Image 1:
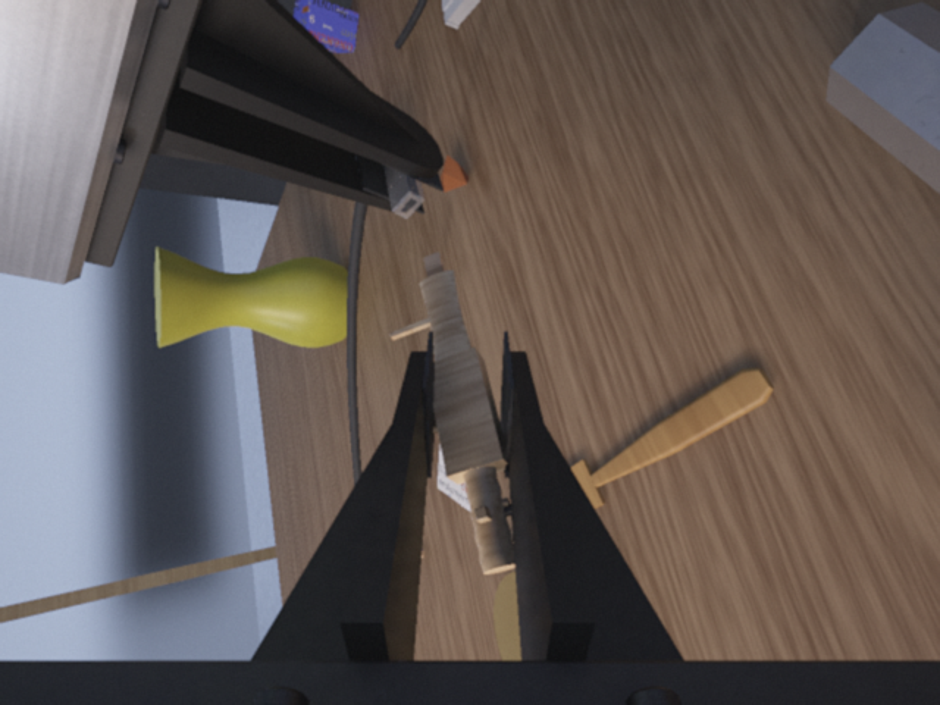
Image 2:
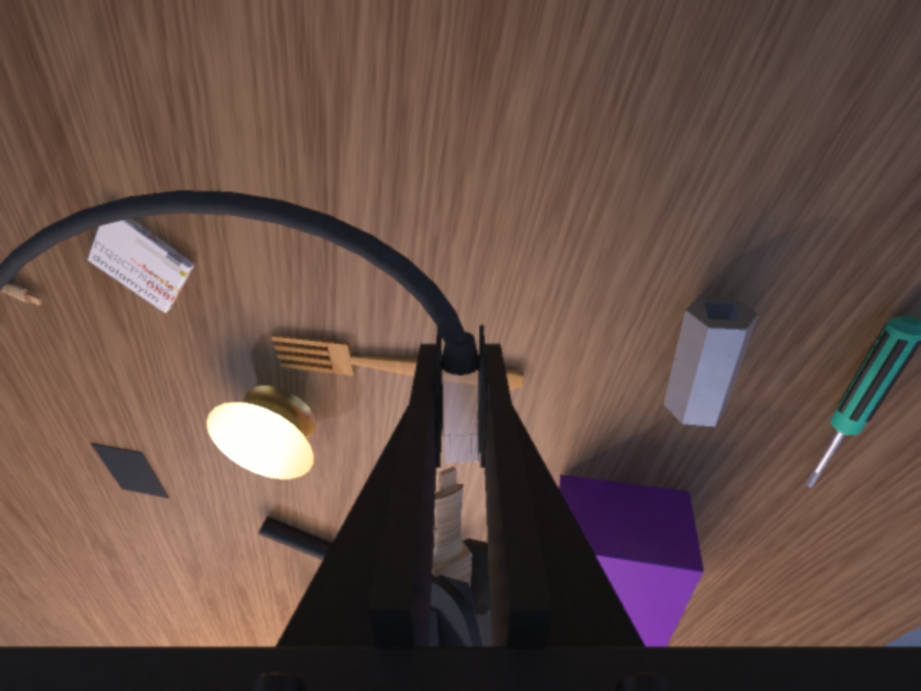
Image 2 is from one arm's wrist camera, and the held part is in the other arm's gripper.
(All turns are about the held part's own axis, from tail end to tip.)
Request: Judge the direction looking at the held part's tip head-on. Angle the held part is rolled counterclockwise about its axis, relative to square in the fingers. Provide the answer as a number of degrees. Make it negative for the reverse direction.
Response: -20
